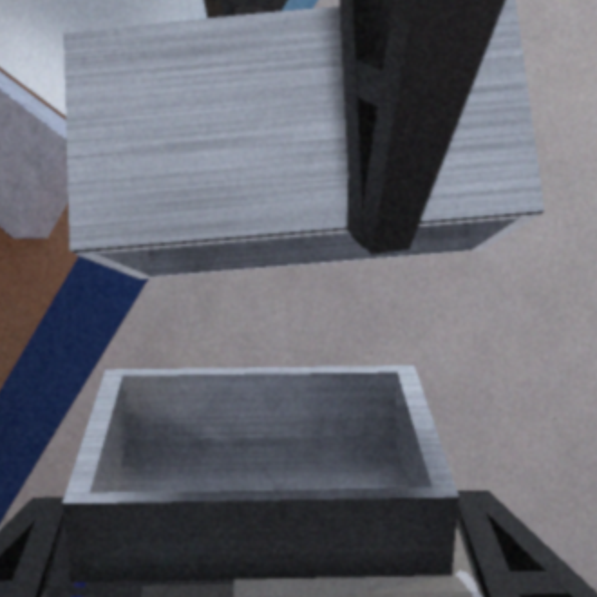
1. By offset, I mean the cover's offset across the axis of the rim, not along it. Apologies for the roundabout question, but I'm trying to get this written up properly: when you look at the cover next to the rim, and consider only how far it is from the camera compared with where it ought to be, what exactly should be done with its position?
Move it closer to the camera

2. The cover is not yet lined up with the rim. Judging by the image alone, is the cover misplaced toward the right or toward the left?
Toward the right

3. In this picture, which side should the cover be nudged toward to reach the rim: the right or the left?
It should be nudged toward the left.

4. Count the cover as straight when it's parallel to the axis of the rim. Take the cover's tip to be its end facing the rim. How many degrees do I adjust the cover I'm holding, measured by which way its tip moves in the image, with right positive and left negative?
-5°

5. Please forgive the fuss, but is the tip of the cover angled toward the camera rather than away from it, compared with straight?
Yes

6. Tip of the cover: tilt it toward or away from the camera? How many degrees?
Away, 30°
